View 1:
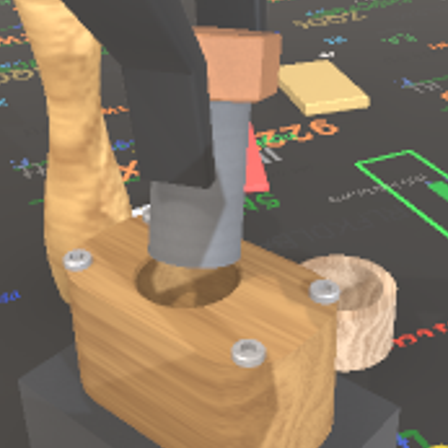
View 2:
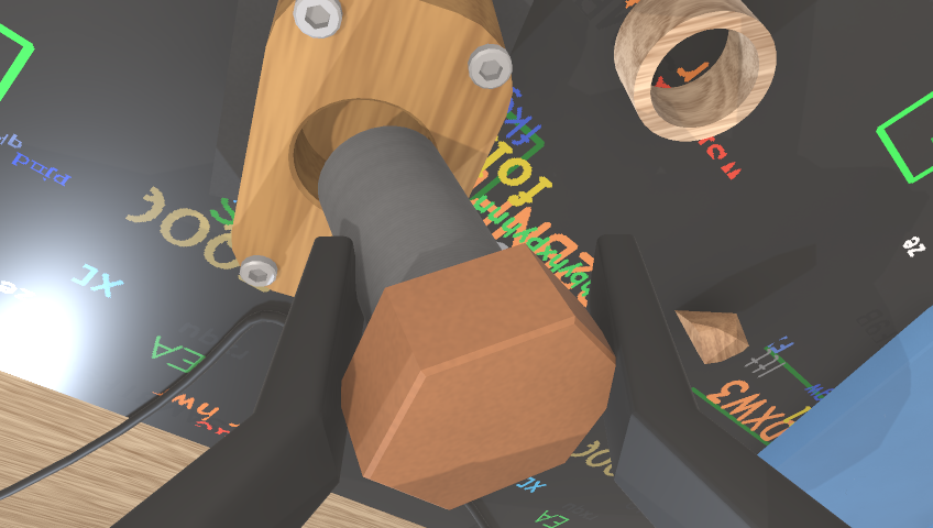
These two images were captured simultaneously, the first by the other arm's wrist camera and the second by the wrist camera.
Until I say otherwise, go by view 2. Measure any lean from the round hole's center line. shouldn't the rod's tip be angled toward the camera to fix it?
yes

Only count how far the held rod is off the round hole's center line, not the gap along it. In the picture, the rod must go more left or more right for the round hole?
More left

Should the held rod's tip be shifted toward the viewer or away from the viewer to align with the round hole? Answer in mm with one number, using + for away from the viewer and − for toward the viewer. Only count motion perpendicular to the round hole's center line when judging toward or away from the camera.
-0.4

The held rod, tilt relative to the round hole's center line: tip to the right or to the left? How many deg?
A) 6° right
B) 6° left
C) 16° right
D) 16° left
D

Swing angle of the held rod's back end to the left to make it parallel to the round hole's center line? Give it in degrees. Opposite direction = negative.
16
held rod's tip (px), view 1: (194, 252)
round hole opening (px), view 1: (187, 274)
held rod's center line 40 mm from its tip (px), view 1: (205, 61)
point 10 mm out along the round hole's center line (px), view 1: (185, 234)
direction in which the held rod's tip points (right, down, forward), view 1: [-0.06, 0.97, 0.22]
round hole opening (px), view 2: (365, 164)
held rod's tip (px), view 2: (382, 183)
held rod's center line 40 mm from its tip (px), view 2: (483, 382)
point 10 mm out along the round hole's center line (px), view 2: (363, 205)
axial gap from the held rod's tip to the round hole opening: 4.0 mm
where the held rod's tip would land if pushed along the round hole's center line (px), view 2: (382, 167)
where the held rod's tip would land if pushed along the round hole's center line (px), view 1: (195, 268)

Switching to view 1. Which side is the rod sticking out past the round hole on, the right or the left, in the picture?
right

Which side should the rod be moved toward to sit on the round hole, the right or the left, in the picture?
left
